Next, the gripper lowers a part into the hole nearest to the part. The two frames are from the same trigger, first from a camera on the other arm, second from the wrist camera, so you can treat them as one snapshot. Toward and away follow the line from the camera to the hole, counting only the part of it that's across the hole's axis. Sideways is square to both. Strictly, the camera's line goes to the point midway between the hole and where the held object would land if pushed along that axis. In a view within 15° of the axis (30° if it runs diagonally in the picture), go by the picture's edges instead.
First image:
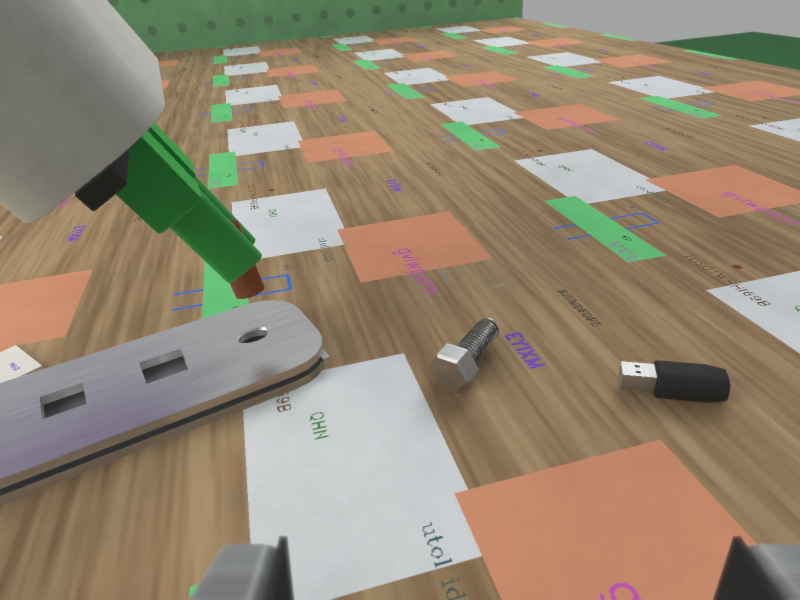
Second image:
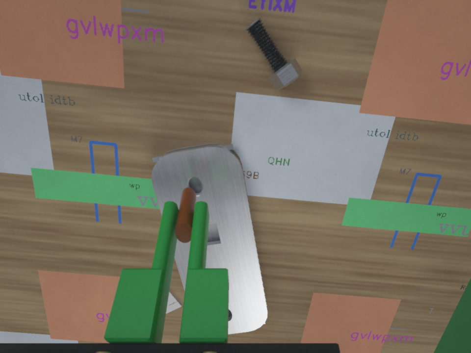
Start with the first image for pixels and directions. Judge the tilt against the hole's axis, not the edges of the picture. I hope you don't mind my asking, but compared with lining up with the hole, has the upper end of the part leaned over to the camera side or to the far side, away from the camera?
Camera side

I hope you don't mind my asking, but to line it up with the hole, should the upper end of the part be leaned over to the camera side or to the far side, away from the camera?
Far side

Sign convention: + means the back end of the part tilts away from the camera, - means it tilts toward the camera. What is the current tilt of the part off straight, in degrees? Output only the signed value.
-5.0

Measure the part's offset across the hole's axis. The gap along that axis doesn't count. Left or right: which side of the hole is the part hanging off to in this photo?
right

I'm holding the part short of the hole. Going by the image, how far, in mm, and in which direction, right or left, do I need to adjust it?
2.7 mm, left

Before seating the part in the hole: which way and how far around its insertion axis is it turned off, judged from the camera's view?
clockwise 9.7°

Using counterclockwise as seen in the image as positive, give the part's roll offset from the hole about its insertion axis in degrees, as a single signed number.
-9.7

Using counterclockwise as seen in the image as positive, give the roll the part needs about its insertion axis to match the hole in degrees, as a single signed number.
9.7

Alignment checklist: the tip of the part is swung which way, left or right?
right

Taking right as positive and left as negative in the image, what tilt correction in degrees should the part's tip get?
-8.6°

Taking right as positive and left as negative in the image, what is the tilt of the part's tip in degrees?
8.6°
